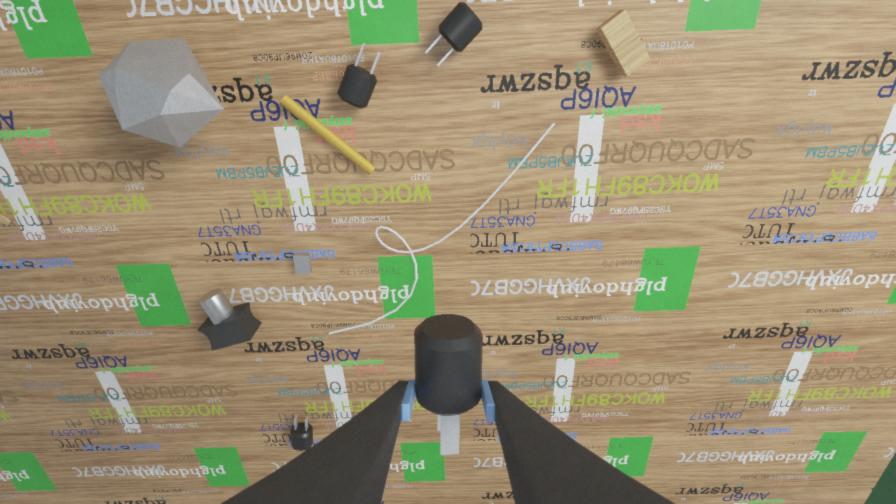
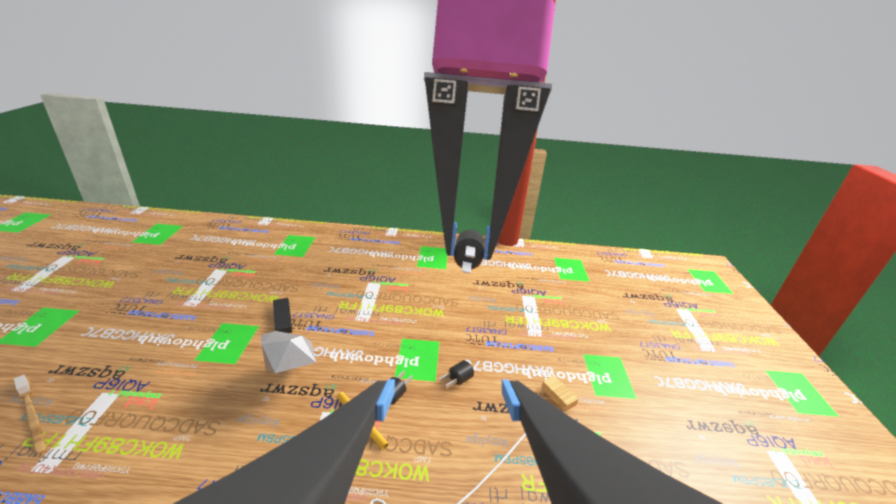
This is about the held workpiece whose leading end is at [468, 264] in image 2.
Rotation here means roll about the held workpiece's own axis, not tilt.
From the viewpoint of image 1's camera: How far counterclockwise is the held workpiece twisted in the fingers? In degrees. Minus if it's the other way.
6.1
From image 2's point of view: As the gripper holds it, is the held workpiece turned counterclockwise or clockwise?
Clockwise
